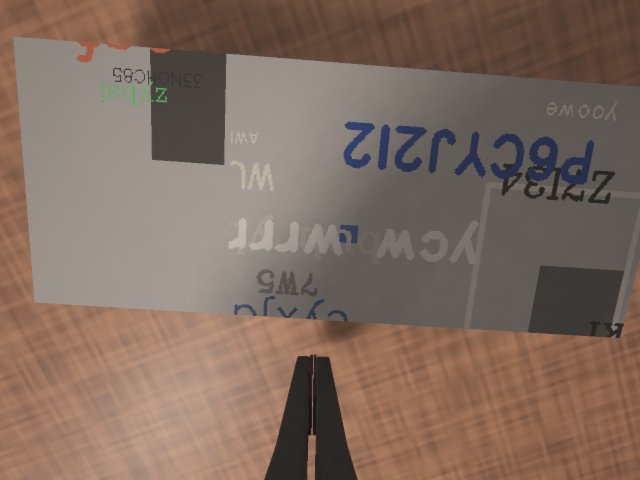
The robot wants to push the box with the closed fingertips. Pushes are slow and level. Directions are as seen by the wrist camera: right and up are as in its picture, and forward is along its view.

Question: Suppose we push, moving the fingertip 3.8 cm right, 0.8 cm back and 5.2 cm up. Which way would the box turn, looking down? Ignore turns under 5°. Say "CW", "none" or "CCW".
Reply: CCW

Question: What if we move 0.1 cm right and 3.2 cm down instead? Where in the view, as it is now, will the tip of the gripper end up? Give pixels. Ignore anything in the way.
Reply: (315, 462)

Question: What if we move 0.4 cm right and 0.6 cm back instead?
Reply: (323, 379)

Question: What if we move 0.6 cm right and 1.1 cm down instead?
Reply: (330, 404)
